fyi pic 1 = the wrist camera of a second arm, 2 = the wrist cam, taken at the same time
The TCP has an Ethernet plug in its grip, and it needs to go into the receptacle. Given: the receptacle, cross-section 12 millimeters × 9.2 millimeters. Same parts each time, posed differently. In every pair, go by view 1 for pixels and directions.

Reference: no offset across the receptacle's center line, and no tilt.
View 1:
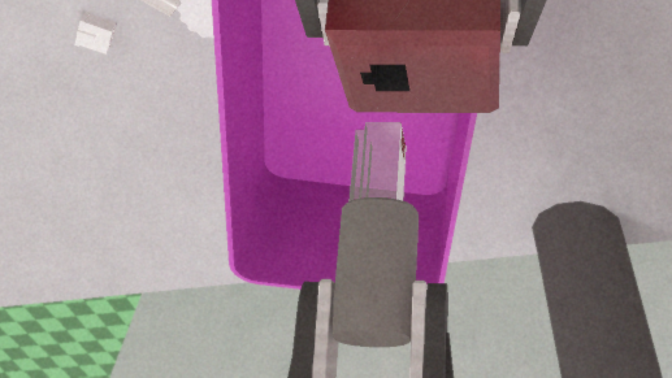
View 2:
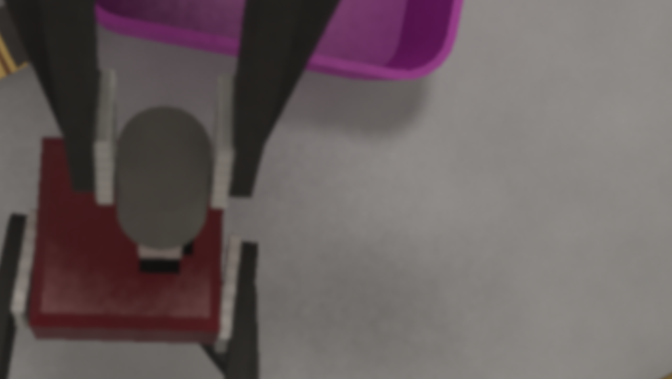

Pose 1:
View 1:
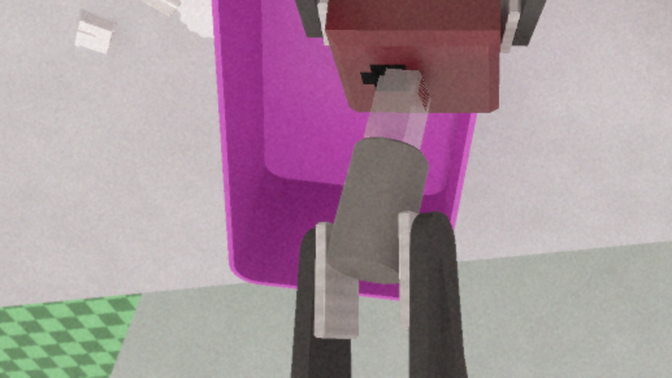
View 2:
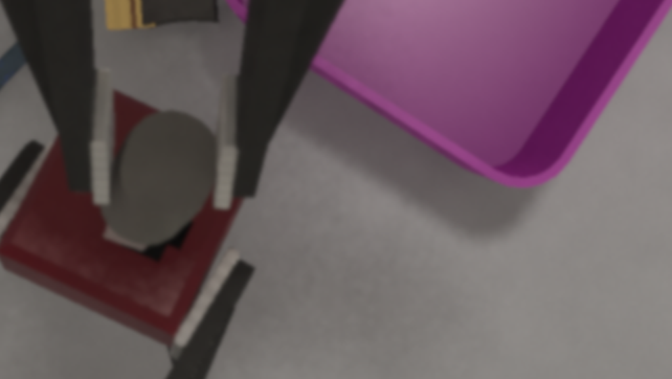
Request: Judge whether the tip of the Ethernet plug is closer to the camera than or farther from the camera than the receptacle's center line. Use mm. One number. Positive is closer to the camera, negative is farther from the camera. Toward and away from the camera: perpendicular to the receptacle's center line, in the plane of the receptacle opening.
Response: 0.6
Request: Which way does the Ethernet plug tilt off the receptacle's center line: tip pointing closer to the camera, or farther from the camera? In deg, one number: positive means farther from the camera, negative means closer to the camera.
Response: -1.0
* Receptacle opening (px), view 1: (390, 78)
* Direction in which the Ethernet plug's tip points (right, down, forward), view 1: [0.18, -0.84, 0.52]
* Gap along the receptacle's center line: 1.0 mm

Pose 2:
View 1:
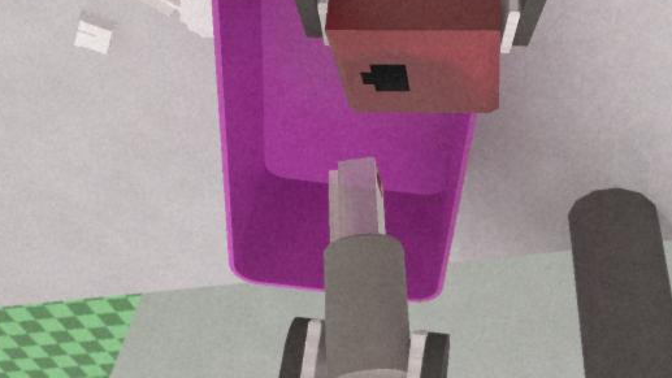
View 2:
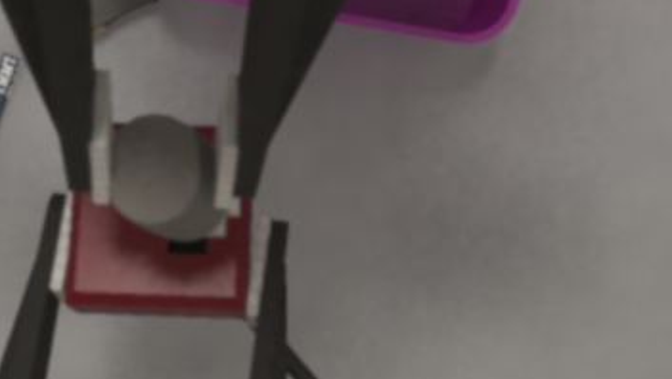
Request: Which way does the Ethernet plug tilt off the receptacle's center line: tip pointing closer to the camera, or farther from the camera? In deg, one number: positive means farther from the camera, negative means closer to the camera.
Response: 5.7
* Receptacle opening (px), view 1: (390, 78)
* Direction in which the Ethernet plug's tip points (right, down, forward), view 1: [-0.12, -0.80, 0.59]
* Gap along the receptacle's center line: 19.5 mm

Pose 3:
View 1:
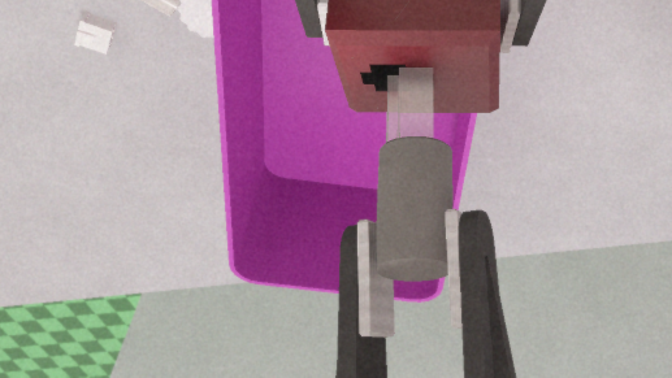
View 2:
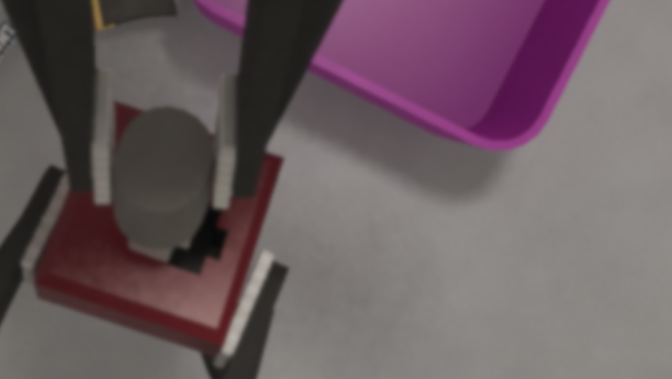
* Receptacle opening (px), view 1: (390, 78)
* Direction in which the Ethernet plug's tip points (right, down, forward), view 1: [-0.02, -0.85, 0.52]
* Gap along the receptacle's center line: 0.3 mm

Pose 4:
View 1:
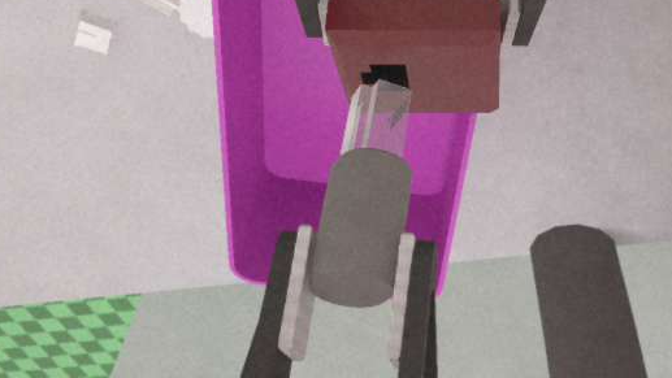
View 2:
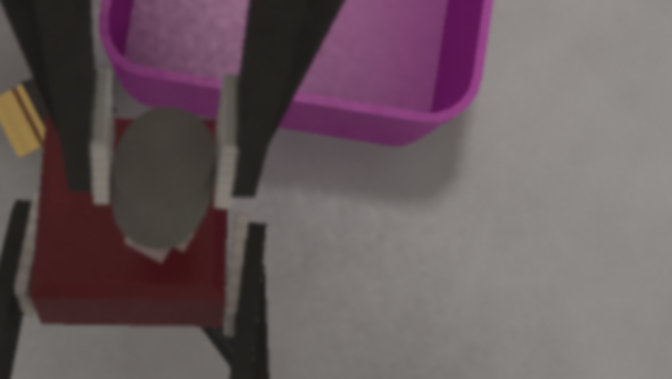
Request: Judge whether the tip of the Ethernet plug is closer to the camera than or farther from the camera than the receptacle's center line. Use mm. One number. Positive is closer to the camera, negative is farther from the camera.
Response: 5.1
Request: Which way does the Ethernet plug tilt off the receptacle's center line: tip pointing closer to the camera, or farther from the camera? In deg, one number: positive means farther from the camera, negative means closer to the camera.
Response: 7.7
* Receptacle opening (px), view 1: (390, 78)
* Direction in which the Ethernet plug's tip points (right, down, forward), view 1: [0.08, -0.77, 0.64]
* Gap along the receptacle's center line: 6.8 mm

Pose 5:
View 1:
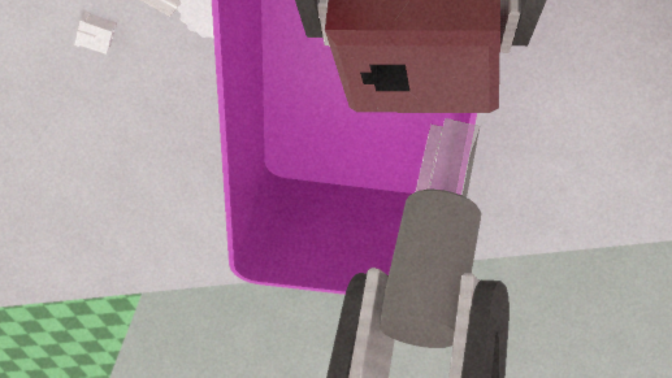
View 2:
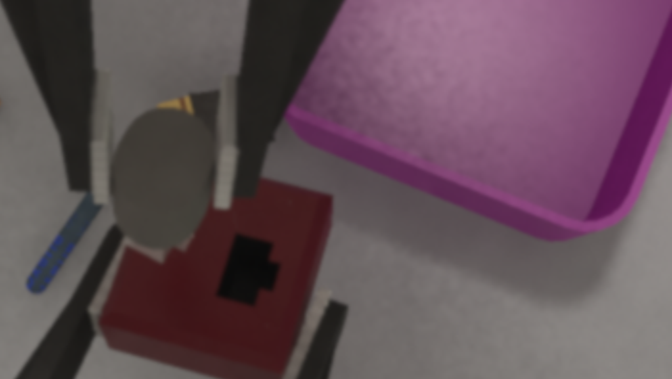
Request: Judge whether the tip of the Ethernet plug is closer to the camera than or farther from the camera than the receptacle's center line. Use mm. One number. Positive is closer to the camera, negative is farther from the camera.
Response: 1.4
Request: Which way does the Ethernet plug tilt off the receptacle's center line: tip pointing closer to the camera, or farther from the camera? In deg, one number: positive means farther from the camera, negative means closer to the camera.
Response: 6.1
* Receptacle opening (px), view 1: (390, 78)
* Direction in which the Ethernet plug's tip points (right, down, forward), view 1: [0.17, -0.77, 0.61]
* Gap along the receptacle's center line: 12.2 mm
